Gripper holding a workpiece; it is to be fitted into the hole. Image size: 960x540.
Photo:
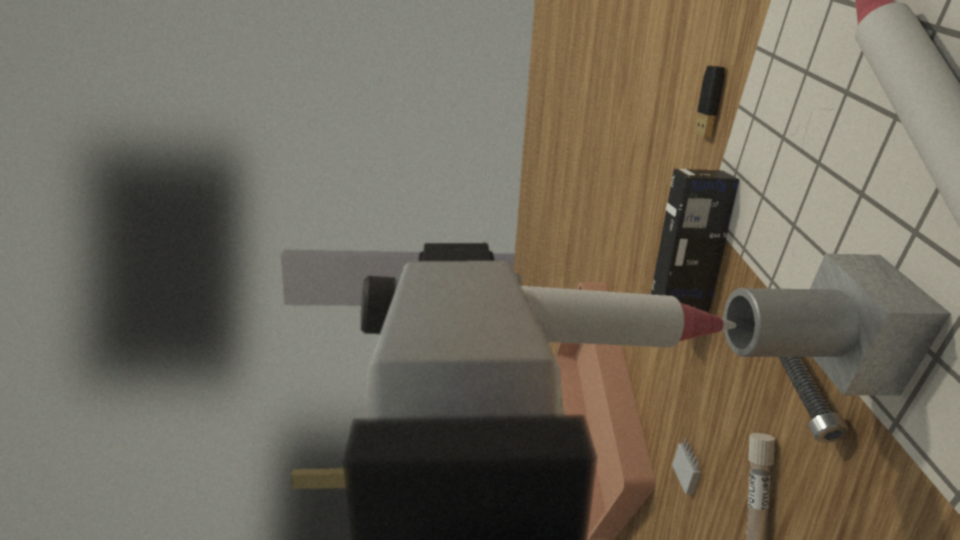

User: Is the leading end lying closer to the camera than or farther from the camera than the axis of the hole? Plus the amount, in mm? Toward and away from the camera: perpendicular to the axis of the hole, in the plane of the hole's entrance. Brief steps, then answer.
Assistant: Leading end at x=734, y=325, hole at x=739, y=322
Gap along the axis ≈ 2.0 mm
Pushed straight in, it lands at x=740, y=325
Its miss has a component of 0.4 px closer to the camera
Scale that way ≈ 1.6 px/mm
Offset = 0.4 / 1.6 = 0.2 mm
Final answer: Closer, 0.2 mm

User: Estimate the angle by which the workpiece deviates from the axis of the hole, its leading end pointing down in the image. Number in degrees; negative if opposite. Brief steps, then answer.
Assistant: Leading end at x=734, y=325
50 mm back along its center line: x=595, y=317
If it were straight, that would be at x=587, y=324
The difference has a component of 7.0 px up in the image
At about 3.16 px/mm, that's 7.0 / 3.16 = 2.2 mm
Its back end leans asin(2.2 / 50) = 3° that way, so its leading end points down in the image
Final answer: 3

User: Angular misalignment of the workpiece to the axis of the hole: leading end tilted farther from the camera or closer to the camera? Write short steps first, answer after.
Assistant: Leading end at x=734, y=325
50 mm back along its center line: x=595, y=317
If it were straight, that would be at x=587, y=324
The difference has a component of 6.4 px closer to the camera
At about 0.91 px/mm, that's 6.4 / 0.91 = 7.0 mm
Its back end leans asin(7.0 / 50) = 8° that way, so its leading end points farther from the camera
Final answer: Farther

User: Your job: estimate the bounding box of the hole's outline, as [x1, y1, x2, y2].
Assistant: [726, 295, 754, 349]

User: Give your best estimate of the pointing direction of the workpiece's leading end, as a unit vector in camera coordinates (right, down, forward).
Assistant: [0.97, 0.07, 0.24]

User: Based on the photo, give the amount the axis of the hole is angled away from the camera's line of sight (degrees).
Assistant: 61°

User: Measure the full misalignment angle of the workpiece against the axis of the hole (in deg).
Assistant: 8°
